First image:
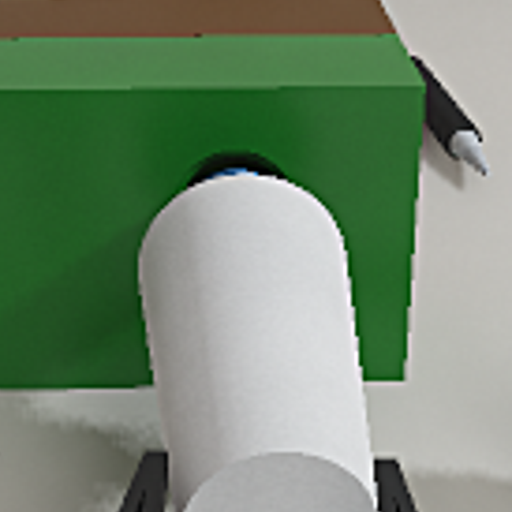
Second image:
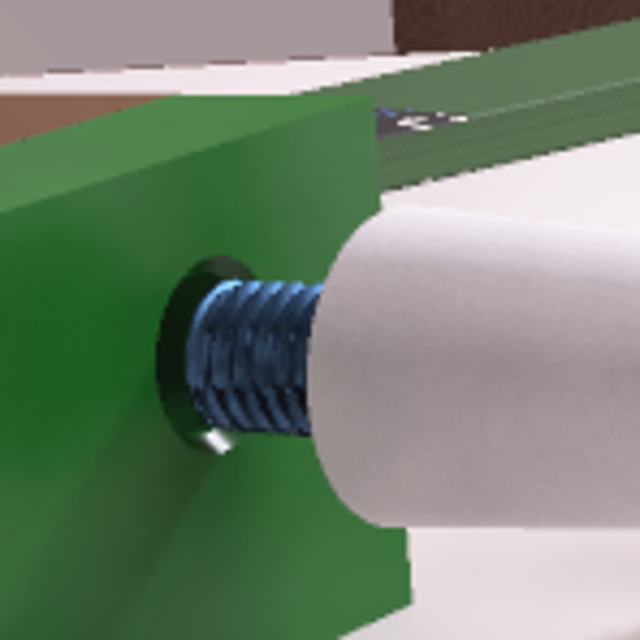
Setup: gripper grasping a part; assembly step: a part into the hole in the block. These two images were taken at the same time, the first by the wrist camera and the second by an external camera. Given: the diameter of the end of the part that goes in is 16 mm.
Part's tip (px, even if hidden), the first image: (234, 209)
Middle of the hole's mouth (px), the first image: (233, 206)
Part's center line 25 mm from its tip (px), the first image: (243, 280)
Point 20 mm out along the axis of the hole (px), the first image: (241, 261)
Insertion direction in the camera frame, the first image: [-0.07, -0.41, 0.91]
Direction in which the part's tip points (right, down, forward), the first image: [-0.06, -0.41, 0.91]
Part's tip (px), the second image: (226, 355)
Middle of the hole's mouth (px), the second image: (216, 354)
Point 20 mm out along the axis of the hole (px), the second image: (379, 365)
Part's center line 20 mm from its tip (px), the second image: (389, 365)
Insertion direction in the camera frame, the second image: [-0.69, -0.07, 0.72]
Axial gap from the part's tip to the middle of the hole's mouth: 1.2 mm
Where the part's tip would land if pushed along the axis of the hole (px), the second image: (216, 354)
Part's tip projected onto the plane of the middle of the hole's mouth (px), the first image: (233, 206)
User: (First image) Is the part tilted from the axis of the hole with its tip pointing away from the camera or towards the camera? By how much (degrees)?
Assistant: 0°
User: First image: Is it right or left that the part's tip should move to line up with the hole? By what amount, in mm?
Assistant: 0.0 mm
